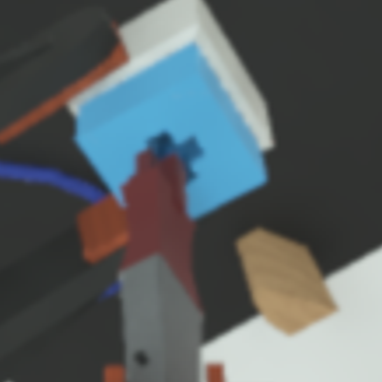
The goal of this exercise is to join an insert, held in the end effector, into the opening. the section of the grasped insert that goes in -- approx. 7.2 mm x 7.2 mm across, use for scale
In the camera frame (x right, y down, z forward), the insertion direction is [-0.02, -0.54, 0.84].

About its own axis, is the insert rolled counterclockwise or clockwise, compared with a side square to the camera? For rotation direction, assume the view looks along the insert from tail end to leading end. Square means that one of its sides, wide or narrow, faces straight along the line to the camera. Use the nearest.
Counterclockwise

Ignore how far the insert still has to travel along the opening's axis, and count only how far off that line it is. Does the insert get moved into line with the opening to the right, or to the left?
right

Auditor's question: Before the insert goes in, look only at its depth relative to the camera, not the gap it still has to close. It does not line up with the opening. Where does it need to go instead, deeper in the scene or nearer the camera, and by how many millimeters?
Nearer the camera, 1.1 mm

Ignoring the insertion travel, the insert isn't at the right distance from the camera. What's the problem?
It's too far from the camera.
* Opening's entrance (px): (172, 160)
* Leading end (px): (156, 170)
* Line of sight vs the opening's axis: 28°
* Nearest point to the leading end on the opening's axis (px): (172, 161)
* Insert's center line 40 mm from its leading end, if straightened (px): (163, 355)
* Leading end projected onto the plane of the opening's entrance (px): (156, 169)
